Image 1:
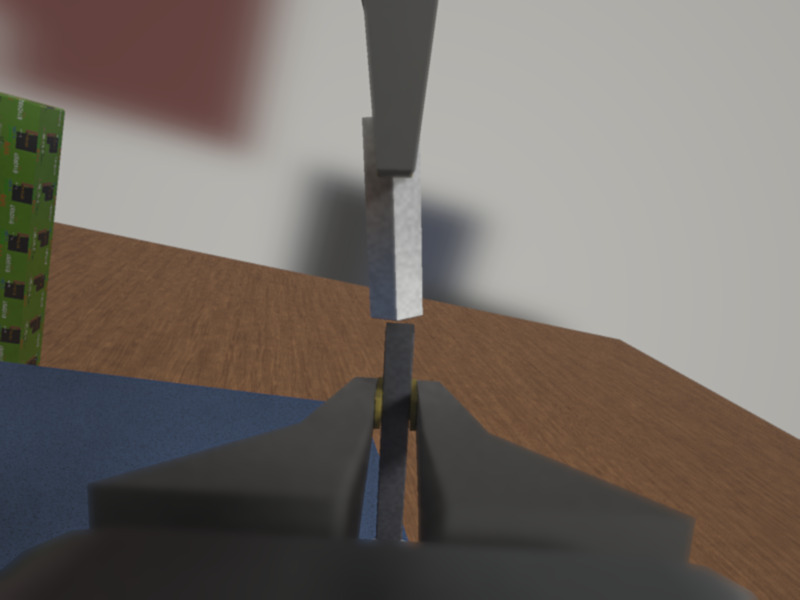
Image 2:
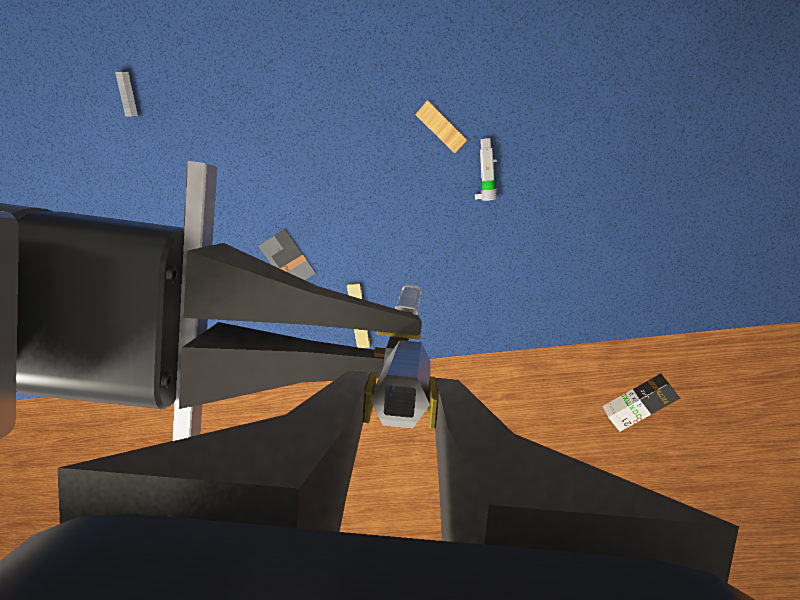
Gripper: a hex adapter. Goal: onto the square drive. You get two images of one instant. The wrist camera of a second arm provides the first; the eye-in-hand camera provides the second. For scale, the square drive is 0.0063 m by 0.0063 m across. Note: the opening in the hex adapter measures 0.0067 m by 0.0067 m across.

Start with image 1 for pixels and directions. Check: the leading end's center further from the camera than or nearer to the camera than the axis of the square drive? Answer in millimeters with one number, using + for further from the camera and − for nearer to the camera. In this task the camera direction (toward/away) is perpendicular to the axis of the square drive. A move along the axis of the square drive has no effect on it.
+4.5
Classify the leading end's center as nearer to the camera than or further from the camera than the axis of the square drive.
further
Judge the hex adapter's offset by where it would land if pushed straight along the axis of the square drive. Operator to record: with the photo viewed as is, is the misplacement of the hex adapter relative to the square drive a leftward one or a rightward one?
Leftward
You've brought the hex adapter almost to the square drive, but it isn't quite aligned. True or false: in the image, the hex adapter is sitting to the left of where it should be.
True
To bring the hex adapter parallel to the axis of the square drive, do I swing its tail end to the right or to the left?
right
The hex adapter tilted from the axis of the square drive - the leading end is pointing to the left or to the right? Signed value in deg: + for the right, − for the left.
+4.4
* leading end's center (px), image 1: (395, 312)
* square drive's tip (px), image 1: (400, 327)
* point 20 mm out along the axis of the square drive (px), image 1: (405, 236)
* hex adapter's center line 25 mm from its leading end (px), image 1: (392, 200)
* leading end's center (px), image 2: (409, 359)
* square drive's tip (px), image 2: (394, 358)
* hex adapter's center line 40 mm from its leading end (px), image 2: (400, 399)
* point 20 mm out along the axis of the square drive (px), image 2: (388, 380)
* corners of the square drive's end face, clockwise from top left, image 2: (385, 347), (406, 350), (403, 370), (383, 366)
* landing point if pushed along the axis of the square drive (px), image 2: (409, 357)
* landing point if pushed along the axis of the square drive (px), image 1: (395, 321)
